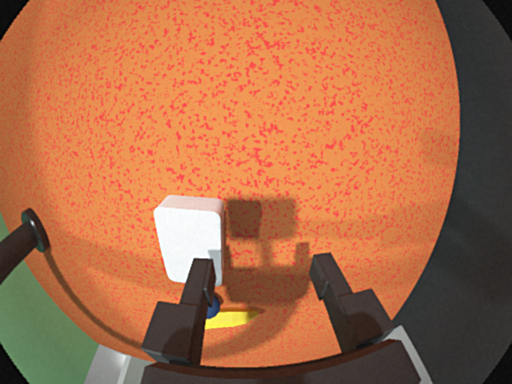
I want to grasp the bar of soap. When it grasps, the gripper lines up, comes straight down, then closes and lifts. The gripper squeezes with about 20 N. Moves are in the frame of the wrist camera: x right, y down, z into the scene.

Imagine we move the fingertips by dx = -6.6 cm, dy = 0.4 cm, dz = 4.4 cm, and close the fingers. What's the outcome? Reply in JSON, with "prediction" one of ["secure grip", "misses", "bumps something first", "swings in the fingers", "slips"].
{"prediction": "secure grip"}

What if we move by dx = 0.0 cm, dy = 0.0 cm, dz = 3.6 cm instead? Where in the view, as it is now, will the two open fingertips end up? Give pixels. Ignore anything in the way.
(223, 251) and (299, 249)
